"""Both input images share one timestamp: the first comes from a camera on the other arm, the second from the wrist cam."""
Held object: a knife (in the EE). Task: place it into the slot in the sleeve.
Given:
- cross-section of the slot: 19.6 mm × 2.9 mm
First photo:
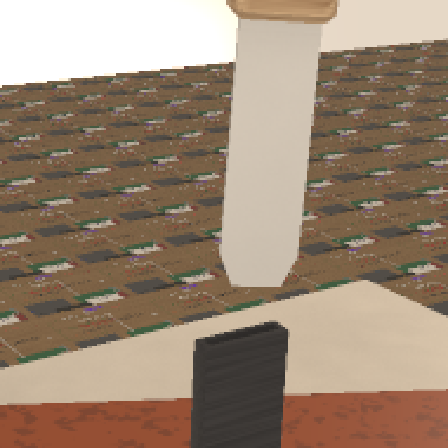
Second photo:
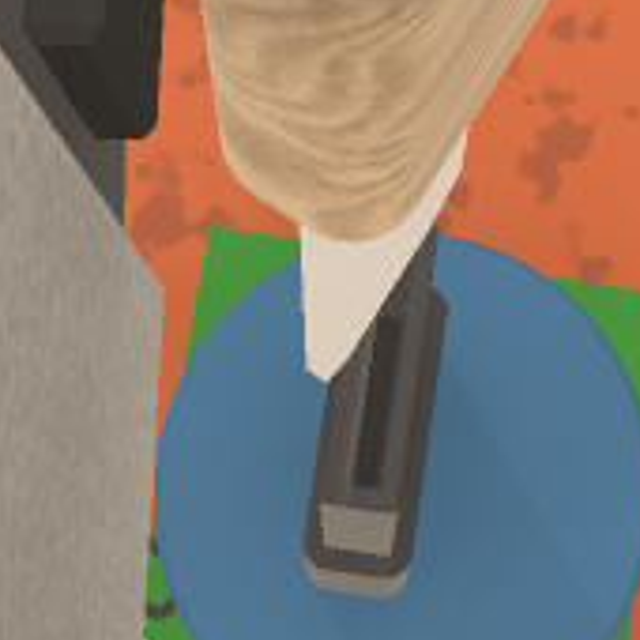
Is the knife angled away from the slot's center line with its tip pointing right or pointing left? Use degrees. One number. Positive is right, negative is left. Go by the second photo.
0
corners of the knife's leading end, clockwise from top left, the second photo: [419, 224], [428, 230], [346, 360], [337, 353]
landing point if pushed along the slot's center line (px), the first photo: [253, 330]
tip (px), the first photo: [255, 285]

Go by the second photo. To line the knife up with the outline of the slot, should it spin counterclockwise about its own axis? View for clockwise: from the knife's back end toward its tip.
yes

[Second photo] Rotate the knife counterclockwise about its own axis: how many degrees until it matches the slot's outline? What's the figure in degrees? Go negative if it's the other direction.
+24
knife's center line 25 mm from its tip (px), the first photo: [265, 185]
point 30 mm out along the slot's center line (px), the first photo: [248, 216]
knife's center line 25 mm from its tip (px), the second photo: [390, 211]
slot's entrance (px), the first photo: [242, 334]
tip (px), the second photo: [383, 291]
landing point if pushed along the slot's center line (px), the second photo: [381, 317]
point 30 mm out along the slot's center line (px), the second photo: [385, 293]

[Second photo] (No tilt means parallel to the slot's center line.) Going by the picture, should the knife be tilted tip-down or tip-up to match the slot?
tip-up
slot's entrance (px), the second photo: [381, 360]

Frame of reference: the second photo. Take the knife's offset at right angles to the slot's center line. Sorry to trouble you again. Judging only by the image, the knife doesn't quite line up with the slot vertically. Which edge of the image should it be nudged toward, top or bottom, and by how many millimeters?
Bottom, 3 mm

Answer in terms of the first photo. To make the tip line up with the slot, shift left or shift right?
left
